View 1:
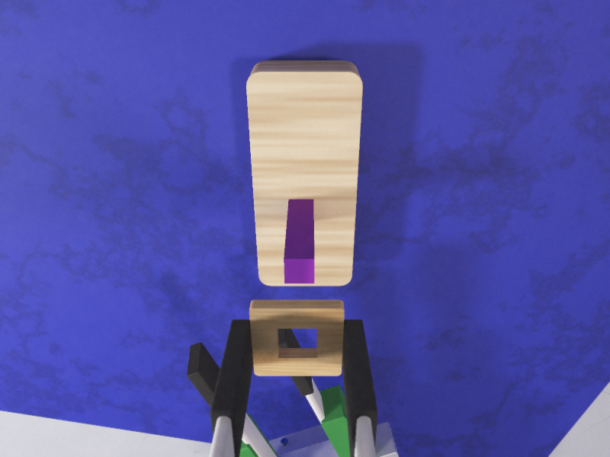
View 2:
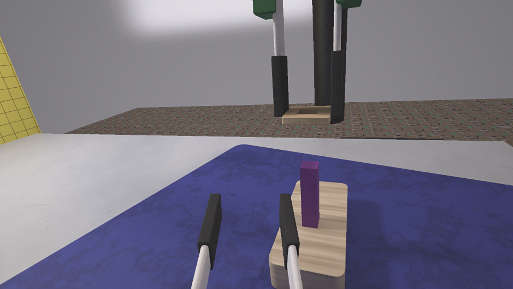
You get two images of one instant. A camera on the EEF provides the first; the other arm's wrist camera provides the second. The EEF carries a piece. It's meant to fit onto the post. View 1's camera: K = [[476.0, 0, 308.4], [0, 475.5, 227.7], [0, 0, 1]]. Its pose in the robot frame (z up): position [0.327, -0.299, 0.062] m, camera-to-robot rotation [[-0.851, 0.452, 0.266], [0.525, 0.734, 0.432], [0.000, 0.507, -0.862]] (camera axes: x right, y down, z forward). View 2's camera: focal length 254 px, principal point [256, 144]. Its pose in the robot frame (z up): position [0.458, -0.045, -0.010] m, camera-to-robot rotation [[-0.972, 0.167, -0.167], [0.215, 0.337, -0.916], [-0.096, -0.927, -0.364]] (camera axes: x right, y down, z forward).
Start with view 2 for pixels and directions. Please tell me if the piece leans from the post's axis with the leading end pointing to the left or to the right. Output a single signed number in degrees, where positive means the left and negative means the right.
-0.1
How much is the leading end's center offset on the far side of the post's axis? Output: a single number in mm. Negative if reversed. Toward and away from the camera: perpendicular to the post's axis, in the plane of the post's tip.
-0.4
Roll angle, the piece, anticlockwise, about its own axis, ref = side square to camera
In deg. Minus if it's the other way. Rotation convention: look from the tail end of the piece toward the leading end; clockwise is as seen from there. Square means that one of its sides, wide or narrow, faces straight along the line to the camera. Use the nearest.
-8.8
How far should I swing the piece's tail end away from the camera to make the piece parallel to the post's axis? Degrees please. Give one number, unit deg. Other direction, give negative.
-0.1
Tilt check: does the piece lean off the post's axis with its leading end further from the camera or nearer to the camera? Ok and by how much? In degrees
0.1° nearer
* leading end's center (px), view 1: [297, 334]
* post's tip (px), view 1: [299, 271]
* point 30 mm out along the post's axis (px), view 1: [297, 321]
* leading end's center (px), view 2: [308, 117]
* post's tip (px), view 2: [309, 164]
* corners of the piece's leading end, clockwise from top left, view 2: [291, 112], [332, 112], [329, 124], [281, 124]
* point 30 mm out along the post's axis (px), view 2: [308, 126]
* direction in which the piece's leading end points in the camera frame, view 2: [0.10, 0.93, 0.36]
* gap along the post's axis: 36.1 mm
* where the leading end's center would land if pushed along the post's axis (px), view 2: [309, 164]
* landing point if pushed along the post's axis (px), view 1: [299, 272]
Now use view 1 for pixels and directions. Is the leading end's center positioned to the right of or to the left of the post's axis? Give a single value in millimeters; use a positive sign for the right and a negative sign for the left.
0.0
